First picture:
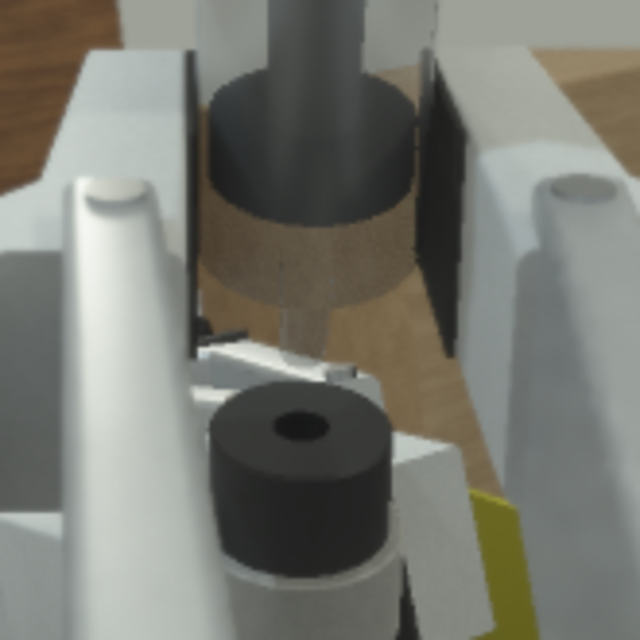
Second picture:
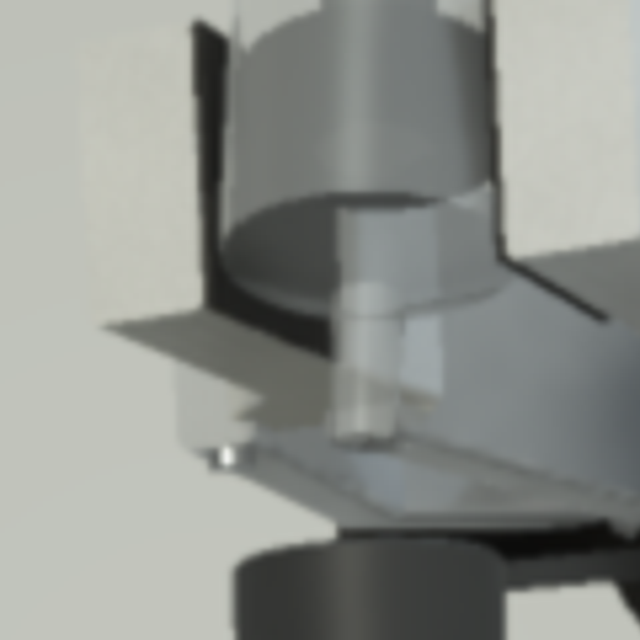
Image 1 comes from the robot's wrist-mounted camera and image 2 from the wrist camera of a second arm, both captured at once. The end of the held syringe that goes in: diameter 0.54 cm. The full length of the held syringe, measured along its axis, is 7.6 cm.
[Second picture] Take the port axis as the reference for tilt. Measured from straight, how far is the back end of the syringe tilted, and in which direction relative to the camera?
7.7°, away from the camera
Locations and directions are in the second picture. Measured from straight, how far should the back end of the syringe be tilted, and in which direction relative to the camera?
7.7°, toward the camera
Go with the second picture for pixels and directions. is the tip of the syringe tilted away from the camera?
no
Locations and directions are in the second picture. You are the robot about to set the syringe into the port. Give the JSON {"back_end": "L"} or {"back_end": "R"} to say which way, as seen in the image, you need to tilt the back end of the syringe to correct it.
{"back_end": "L"}
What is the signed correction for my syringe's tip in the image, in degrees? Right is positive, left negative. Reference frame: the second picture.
3.1°
